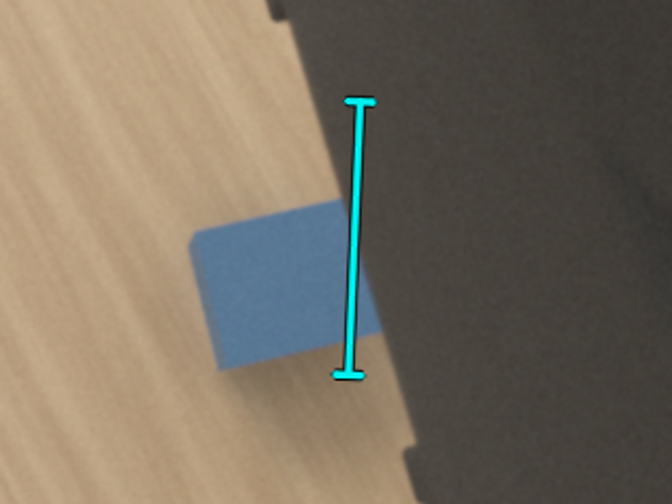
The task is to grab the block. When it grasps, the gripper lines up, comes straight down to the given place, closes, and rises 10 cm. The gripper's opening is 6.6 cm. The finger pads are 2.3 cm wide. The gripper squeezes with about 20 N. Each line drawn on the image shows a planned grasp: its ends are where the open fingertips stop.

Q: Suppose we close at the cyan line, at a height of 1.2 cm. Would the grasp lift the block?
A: Yes
